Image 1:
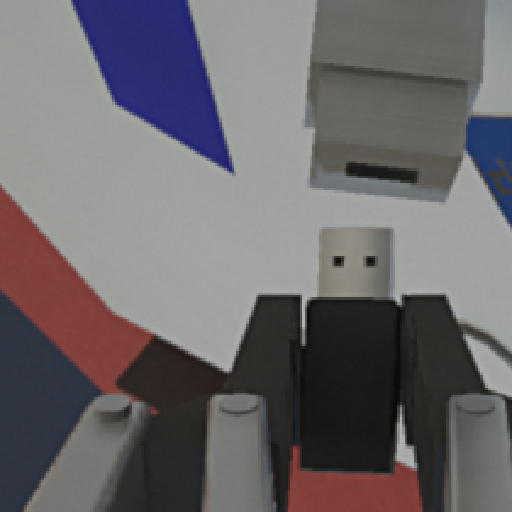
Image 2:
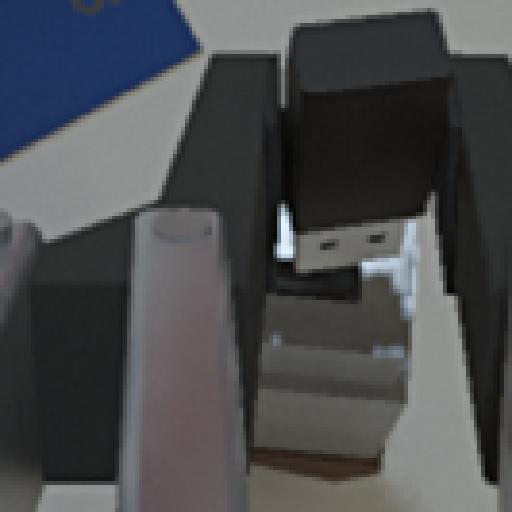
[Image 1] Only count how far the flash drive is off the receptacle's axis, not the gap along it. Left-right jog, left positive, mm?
-3.1 mm
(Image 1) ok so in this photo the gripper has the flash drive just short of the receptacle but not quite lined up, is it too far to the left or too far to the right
too far to the left
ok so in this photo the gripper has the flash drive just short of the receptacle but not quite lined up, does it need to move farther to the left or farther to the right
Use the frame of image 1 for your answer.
farther to the right
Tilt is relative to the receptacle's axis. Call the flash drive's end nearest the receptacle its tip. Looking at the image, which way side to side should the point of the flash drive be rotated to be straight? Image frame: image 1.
Right
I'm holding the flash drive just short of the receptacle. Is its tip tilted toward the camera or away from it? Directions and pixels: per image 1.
Toward the camera.
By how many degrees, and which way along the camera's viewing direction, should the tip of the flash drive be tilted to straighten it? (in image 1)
8° away from the camera
